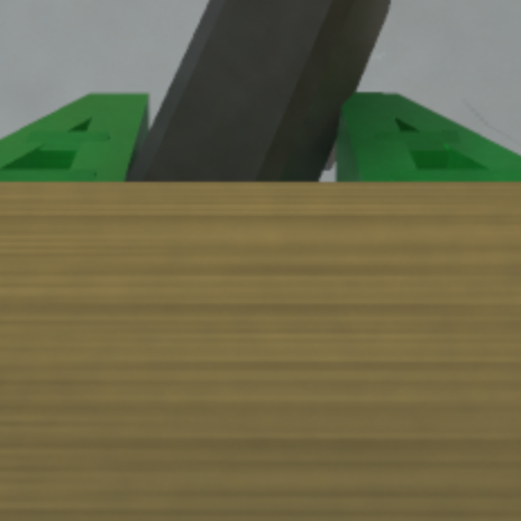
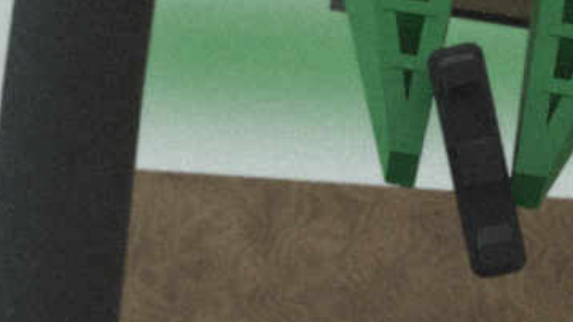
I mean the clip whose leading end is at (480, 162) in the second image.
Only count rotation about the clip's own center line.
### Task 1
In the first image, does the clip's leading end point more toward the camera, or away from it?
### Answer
away
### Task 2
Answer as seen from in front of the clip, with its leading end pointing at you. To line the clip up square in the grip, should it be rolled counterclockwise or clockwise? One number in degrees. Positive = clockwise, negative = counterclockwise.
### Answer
23
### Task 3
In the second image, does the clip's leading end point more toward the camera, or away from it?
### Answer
toward
